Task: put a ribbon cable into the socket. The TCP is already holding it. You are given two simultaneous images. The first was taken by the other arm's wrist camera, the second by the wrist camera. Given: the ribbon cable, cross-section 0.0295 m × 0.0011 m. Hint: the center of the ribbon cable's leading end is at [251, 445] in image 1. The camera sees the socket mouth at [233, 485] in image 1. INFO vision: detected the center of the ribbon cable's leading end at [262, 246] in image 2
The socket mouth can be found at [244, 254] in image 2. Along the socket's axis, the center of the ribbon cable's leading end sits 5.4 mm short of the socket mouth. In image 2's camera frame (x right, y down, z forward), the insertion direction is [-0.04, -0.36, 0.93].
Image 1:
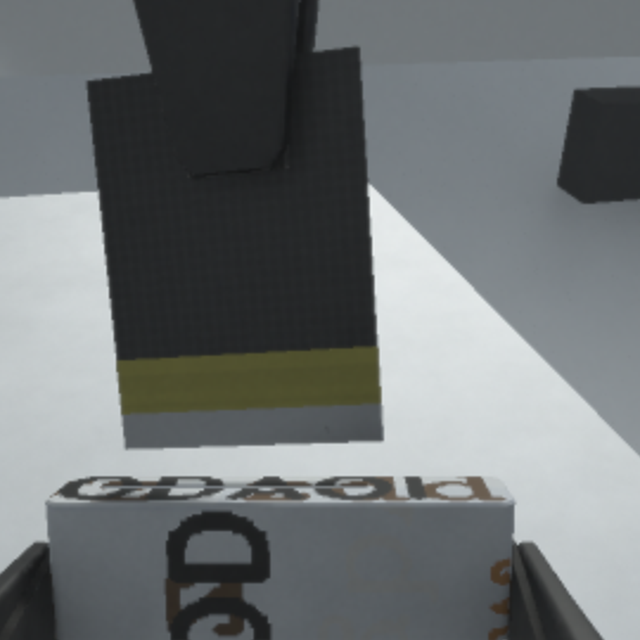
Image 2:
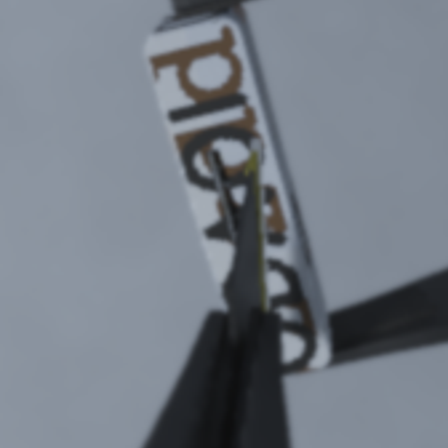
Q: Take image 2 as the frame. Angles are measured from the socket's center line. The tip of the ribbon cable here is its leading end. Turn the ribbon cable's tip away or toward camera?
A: away
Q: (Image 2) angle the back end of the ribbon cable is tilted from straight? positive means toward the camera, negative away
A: -5°
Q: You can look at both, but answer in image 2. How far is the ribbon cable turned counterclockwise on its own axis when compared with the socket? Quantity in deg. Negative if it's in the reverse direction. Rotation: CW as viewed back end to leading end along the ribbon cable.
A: -12
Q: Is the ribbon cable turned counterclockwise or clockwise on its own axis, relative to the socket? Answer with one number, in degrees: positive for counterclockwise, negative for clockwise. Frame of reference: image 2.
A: -12
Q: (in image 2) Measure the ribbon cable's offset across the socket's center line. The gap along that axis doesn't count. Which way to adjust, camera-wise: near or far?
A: Far.
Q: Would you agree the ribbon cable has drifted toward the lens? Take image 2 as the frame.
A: Yes
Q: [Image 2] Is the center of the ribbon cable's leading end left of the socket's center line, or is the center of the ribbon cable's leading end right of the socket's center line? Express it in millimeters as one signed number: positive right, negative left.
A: 2.3
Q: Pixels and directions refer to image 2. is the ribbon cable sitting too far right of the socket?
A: yes
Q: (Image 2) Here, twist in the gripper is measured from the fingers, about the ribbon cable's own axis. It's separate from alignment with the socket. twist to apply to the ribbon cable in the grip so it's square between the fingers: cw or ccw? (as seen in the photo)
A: cw
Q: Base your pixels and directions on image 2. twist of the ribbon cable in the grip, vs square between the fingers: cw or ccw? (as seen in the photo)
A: ccw
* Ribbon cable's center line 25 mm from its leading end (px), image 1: [231, 210]
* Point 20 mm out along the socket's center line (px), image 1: [228, 308]
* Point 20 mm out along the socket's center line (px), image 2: [238, 317]
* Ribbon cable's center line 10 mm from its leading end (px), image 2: [257, 282]
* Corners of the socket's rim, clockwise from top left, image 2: [206, 152], [219, 148], [279, 349], [266, 352]
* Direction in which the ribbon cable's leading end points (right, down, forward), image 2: [-0.01, -0.43, 0.90]
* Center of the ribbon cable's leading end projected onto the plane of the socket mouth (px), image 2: [263, 231]
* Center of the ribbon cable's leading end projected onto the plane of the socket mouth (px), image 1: [252, 492]
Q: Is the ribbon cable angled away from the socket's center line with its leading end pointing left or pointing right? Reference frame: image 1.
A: Right
